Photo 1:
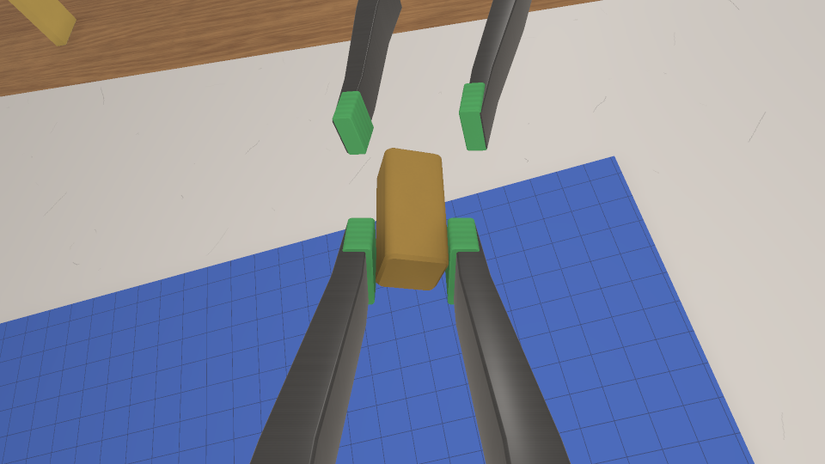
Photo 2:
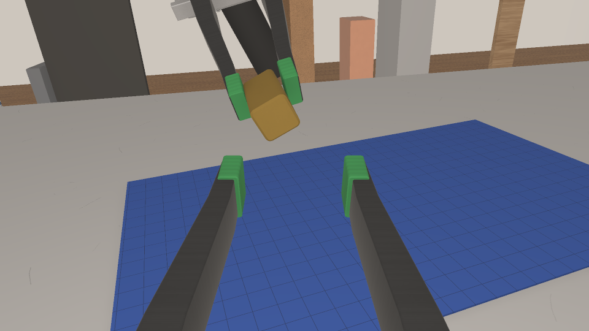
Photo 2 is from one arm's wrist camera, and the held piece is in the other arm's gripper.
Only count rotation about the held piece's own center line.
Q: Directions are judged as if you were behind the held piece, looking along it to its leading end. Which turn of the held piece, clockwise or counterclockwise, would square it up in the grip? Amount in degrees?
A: counterclockwise, 13.7°

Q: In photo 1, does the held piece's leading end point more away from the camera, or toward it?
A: away

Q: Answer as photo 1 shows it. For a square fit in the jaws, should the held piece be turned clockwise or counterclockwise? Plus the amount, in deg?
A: counterclockwise, 13.7°

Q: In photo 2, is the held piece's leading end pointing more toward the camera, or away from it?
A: toward
